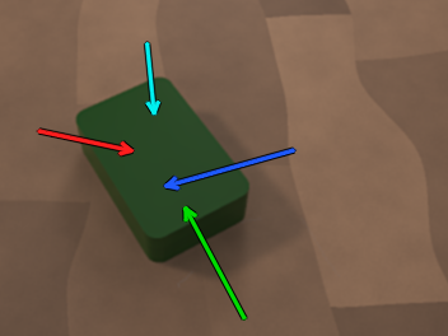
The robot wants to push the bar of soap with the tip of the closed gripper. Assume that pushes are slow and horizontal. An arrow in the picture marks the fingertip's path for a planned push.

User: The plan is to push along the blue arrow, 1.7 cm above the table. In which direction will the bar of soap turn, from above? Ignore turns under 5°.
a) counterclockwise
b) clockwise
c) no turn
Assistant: b

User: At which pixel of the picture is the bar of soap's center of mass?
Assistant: (159, 164)

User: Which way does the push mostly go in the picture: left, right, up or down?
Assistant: left

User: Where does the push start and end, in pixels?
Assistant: From (293, 150) to (166, 185)
